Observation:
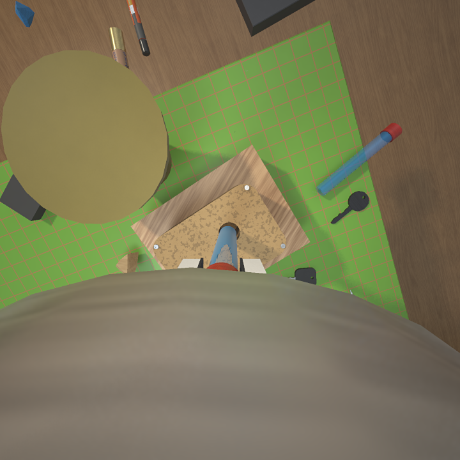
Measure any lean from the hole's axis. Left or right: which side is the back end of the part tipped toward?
Left

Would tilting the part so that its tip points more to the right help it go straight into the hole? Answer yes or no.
no

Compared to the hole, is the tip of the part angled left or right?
Right.
